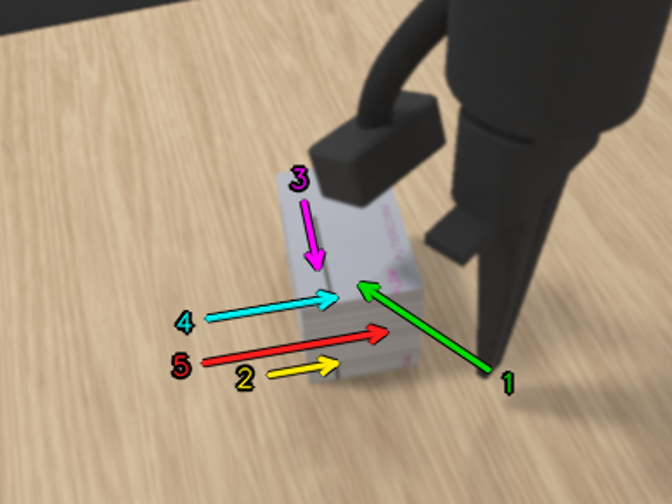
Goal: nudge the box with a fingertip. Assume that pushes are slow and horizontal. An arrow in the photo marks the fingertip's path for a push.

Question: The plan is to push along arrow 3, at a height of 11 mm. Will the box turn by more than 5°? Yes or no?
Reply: Yes
